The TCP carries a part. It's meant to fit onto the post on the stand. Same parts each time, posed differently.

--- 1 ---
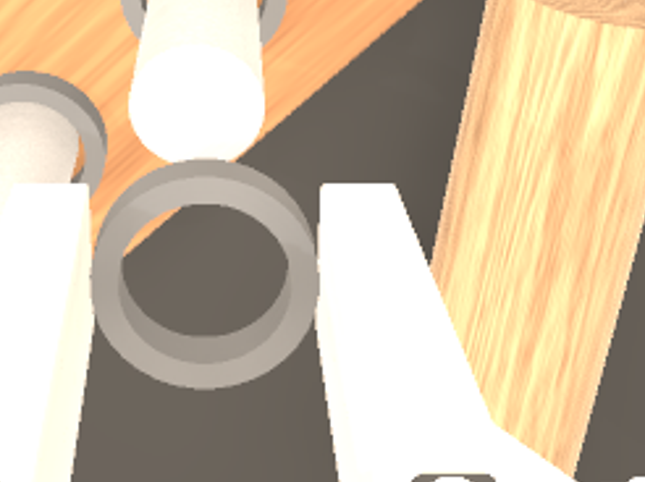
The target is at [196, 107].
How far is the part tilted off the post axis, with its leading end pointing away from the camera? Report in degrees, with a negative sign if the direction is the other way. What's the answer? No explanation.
6.1
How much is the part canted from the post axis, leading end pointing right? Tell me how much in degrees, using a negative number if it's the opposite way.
-1.0
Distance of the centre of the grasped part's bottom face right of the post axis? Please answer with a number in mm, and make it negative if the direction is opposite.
2
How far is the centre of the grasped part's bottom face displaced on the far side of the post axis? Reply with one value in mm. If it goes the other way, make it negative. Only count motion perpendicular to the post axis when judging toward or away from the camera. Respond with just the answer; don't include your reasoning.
18
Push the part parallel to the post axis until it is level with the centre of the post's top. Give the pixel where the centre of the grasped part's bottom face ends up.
[205, 227]

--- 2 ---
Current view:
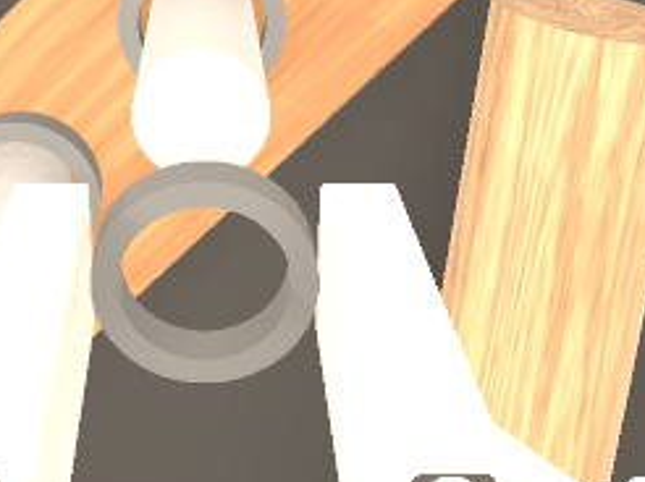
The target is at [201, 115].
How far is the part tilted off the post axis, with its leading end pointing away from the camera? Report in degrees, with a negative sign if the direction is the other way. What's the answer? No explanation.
-4.9
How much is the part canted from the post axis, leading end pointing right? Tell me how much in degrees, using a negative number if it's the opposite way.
-0.1
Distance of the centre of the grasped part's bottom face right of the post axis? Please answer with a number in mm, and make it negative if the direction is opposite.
1
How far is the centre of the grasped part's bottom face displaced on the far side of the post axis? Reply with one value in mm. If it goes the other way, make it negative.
18
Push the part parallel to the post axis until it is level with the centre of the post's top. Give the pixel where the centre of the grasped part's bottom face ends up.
[204, 249]

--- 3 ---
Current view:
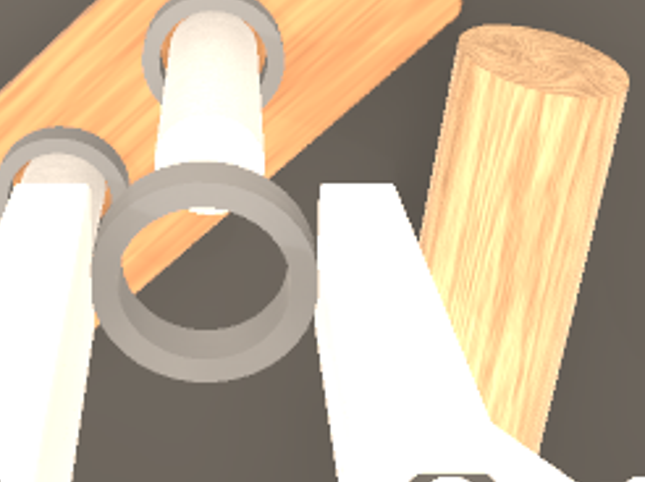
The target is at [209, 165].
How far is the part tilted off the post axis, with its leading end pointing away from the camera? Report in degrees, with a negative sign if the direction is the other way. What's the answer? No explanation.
0.0
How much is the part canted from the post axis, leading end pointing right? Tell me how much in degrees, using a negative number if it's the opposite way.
0.0
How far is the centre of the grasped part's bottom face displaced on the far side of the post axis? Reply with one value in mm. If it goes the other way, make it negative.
-5
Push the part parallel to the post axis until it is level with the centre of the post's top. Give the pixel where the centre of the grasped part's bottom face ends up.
[209, 135]

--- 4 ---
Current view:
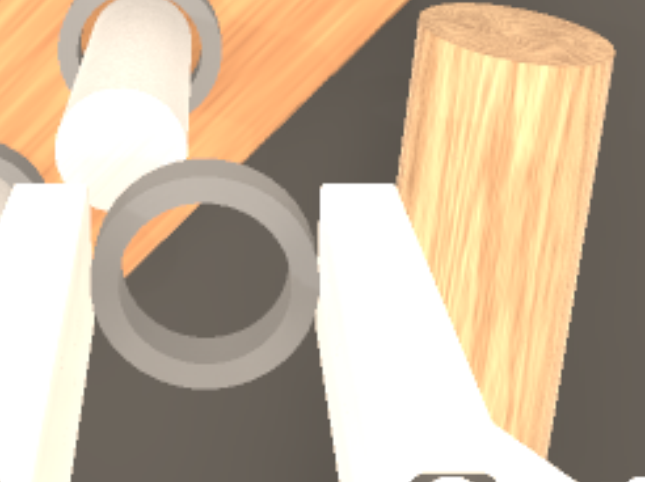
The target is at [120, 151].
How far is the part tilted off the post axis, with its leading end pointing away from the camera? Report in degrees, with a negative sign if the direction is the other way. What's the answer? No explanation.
0.3
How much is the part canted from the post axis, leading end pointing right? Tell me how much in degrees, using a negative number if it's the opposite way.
1.0
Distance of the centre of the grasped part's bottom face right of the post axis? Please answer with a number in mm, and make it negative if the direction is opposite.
12
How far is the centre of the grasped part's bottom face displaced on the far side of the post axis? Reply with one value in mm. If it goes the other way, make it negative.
10
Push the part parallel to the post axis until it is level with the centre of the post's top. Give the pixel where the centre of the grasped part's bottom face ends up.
[205, 230]

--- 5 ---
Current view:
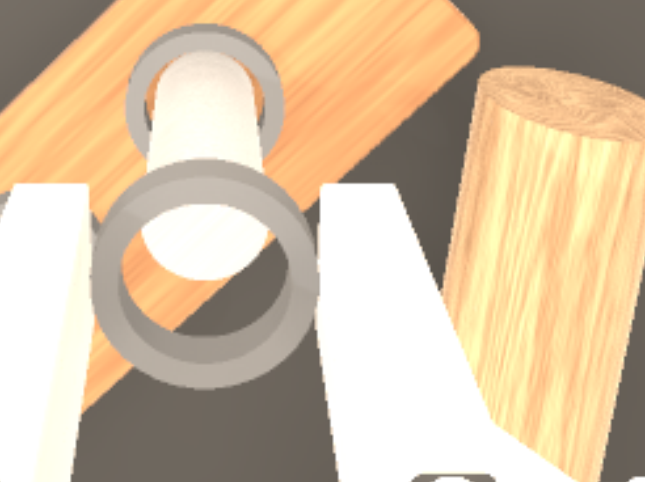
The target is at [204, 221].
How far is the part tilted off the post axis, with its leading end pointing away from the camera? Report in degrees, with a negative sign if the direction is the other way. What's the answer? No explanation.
0.0
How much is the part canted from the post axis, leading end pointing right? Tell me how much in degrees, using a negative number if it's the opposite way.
0.0
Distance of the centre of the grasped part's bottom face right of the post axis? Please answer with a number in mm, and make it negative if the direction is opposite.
0
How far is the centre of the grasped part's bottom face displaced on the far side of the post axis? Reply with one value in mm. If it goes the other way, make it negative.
0
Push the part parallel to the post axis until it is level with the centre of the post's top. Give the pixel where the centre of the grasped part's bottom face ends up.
[204, 221]

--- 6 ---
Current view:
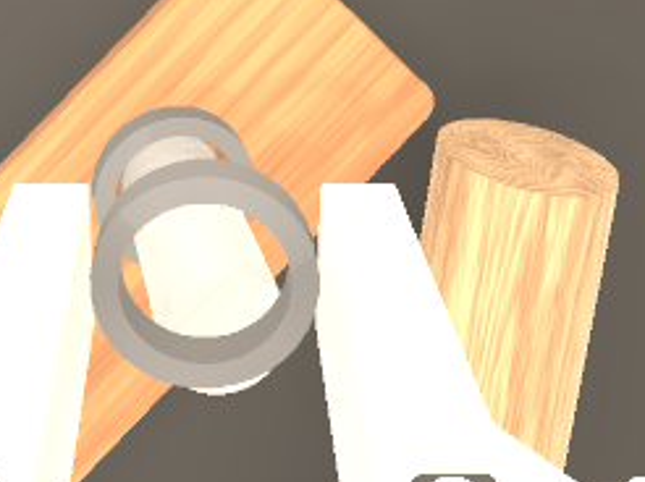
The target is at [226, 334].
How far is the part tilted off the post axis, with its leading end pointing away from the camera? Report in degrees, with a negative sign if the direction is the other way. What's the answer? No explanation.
4.2
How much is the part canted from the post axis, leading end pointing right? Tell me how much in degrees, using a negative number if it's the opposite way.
10.9
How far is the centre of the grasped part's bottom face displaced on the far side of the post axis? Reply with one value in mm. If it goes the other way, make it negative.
-14
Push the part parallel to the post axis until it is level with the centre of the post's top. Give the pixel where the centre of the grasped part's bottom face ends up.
[199, 246]

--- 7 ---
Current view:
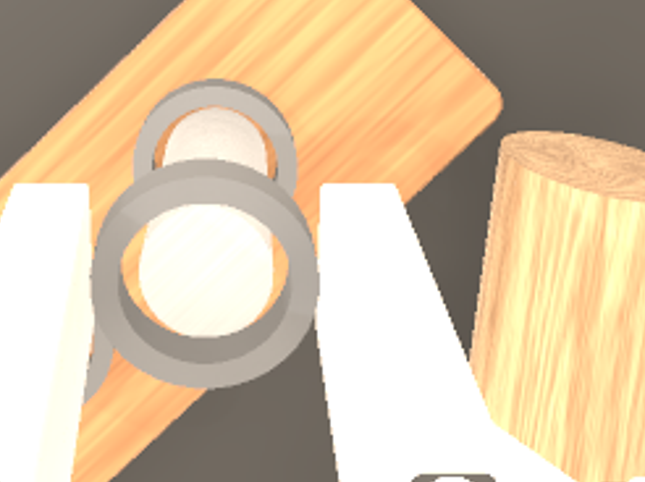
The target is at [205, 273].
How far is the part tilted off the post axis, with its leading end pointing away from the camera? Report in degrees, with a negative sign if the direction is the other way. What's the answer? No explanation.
-6.0
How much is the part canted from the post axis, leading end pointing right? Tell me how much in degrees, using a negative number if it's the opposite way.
-2.8
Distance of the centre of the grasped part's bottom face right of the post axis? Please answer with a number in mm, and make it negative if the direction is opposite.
0
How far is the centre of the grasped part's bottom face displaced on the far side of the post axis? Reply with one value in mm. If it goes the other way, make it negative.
-3
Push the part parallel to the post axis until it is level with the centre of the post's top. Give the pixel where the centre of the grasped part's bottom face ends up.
[205, 249]

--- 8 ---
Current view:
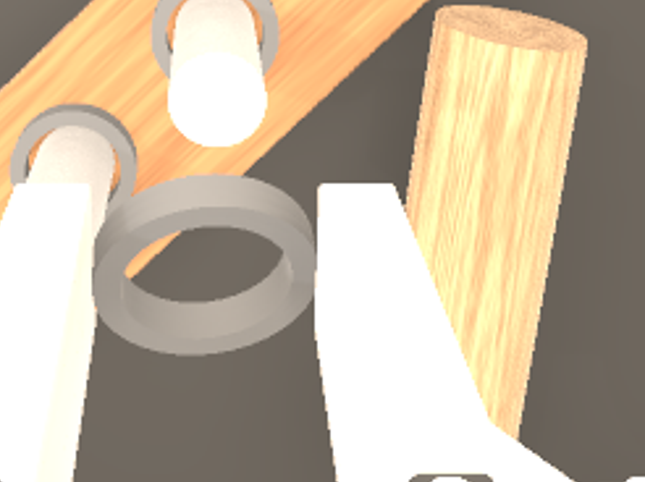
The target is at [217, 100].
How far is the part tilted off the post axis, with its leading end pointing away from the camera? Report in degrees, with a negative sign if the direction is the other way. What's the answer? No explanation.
-23.1
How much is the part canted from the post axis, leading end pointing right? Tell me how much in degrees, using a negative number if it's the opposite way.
-4.9
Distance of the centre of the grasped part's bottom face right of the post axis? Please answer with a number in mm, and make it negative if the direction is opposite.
-2
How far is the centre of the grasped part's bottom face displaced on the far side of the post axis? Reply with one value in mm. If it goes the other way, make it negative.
0
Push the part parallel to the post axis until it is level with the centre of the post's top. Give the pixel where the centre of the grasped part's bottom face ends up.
[203, 102]
